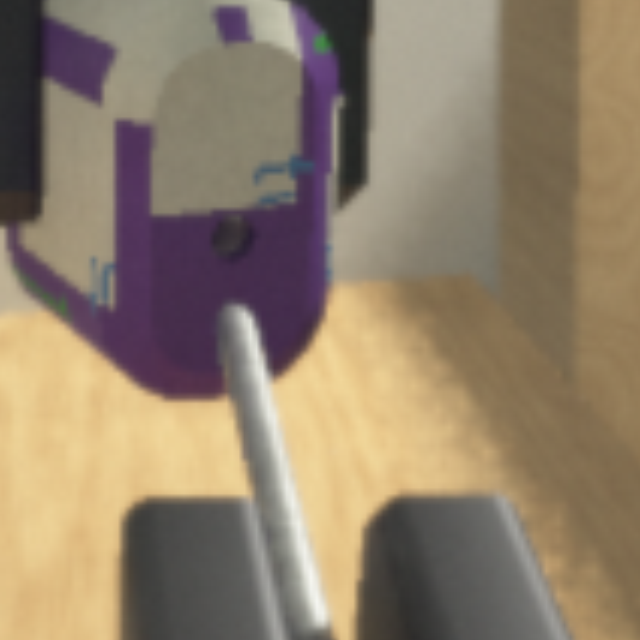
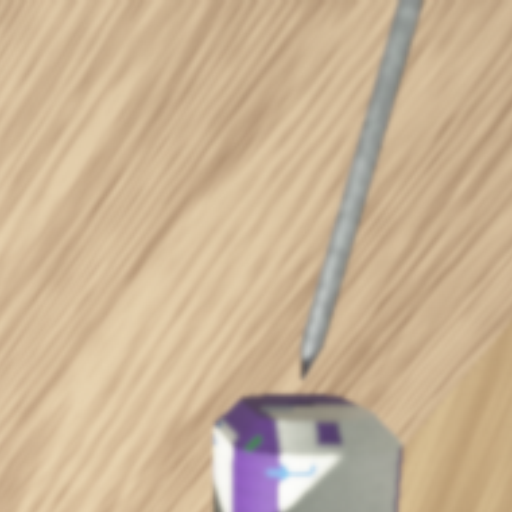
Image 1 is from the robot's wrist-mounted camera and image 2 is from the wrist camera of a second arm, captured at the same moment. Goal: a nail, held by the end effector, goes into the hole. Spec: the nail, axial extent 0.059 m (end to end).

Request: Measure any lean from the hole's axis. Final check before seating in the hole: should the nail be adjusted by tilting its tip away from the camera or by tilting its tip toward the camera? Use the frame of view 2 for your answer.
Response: It should be adjusted by tilting its tip 9° away from the camera.
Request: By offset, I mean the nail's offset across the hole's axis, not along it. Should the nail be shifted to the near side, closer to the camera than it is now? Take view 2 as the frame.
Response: Yes
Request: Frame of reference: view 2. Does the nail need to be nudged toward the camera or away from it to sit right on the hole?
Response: Toward it
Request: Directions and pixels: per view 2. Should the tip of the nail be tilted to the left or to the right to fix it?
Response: The tip should be tilted to the right.
